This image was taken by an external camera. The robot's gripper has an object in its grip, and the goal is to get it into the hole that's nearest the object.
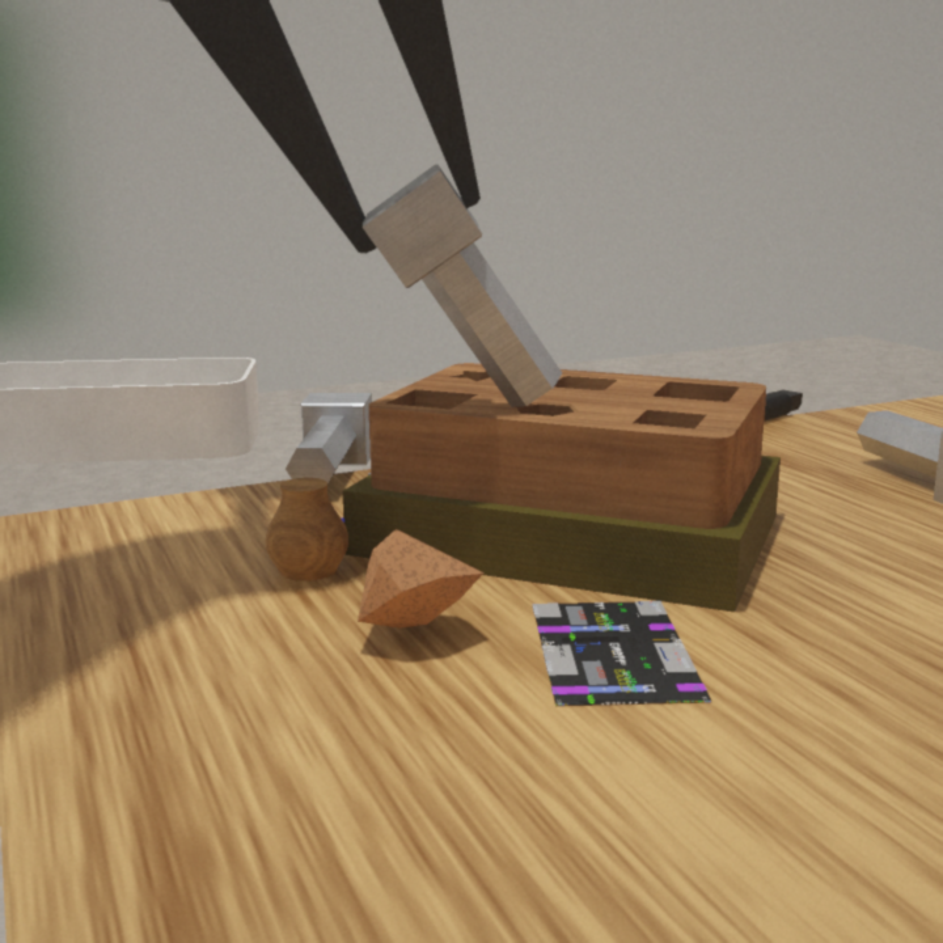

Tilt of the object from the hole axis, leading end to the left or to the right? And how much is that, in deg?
right, 34 deg

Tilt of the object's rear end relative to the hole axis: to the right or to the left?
left

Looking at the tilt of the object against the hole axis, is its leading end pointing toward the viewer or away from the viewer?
away

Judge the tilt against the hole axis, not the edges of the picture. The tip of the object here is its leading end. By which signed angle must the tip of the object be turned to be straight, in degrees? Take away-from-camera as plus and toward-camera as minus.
-7°

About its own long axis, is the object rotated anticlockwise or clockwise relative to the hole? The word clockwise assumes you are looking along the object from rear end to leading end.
anticlockwise

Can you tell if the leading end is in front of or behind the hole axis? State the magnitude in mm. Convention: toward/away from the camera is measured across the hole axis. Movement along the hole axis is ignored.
Unclear from this view: probably between 9.0 mm in front and 2.0 mm behind. A closer look or another angle would help.

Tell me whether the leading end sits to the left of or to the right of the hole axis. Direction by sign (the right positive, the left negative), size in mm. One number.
-4.2

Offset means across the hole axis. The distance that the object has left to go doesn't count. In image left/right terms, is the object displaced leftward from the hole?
Yes
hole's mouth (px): x=545, y=408
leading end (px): x=536, y=390
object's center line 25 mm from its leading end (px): x=505, y=345
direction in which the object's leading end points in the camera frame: [0.57, 0.77, 0.30]
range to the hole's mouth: 49.1 cm
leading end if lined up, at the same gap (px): x=546, y=389
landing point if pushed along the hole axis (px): x=536, y=409
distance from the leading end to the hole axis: 4.5 mm
